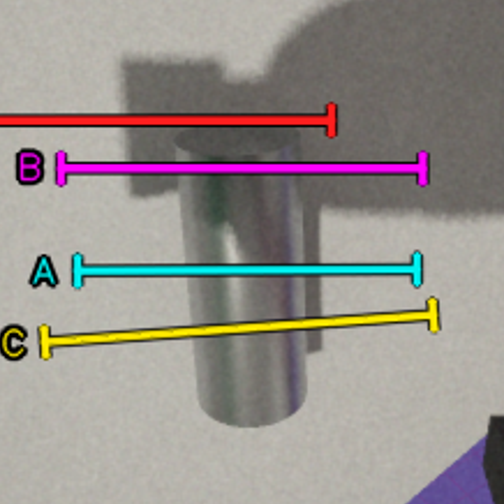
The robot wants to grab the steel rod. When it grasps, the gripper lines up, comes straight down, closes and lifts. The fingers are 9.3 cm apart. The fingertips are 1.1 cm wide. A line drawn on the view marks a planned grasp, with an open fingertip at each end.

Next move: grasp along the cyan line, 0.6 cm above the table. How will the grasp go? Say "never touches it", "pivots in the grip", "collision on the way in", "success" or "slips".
success
